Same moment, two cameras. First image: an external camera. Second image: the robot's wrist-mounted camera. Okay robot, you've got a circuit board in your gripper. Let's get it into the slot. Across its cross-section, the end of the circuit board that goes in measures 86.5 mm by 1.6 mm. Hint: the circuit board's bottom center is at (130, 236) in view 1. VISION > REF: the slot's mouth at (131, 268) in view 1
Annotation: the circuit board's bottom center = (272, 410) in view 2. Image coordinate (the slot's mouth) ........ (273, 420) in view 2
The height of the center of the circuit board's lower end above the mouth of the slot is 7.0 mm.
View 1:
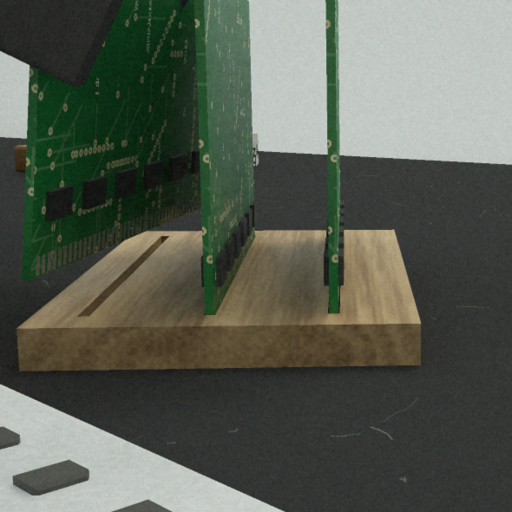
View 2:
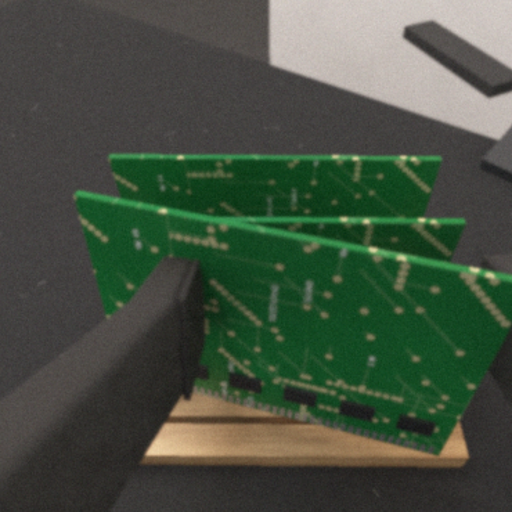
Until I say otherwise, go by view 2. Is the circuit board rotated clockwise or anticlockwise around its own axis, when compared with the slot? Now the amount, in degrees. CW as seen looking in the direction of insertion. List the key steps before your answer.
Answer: Across its bottom, its midline runs from (129, 374) to (430, 451)
Matched to the slot, that would run from (116, 406) to (425, 415)
So it's rolled about 13° clockwise
Answer: clockwise, 13 deg
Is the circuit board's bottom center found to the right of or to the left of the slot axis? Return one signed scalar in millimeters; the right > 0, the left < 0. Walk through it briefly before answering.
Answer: Bottom at (272, 410), slot at (273, 420)
Gap along the axis ≈ 7.0 mm
Pushed straight in, it lands at (272, 420)
Its miss has a component of 0.8 px to the left
Scale that way ≈ 3.61 px/mm
Offset = 0.8 / 3.61 = 0.2 mm
Answer: -0.2
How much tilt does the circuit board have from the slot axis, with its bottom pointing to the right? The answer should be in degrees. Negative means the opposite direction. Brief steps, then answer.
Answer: Bottom at (272, 410)
50 mm back along its center line: (282, 285)
If it were straight, that would be at (271, 308)
The difference has a component of 11.6 px to the right
At about 5.02 px/mm, that's 11.6 / 5.02 = 2.3 mm
Its tail end leans asin(2.3 / 50) = 3° that way, so its bottom points to the left
Answer: -3
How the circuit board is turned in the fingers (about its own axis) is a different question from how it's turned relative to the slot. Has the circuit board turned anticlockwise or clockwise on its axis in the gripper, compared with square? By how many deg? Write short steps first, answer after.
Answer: Across its bottom, its midline runs from (129, 374) to (430, 451)
Square in the fingers, that would run from (117, 405) to (425, 415)
So it's rolled about 13° clockwise
Answer: clockwise, 13 deg
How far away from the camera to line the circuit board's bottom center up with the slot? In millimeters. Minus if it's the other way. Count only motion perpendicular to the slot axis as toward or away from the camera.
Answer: 0.1
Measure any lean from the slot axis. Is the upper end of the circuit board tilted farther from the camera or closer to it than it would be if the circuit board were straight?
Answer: farther
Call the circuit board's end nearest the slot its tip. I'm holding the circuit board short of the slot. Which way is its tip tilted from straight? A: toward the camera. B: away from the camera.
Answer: A
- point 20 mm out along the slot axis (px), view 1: (127, 175)
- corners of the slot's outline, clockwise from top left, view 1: (79, 314), (160, 237), (168, 237), (91, 314)
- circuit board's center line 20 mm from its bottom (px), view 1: (135, 143)
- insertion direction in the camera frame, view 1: [0.00, 0.98, 0.18]
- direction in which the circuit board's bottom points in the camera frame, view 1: [-0.12, 0.97, 0.22]
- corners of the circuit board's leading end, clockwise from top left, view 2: (131, 371), (430, 448), (430, 454), (128, 376)
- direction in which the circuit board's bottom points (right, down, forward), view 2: [-0.05, 0.80, 0.60]
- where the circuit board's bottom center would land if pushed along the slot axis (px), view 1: (131, 268)
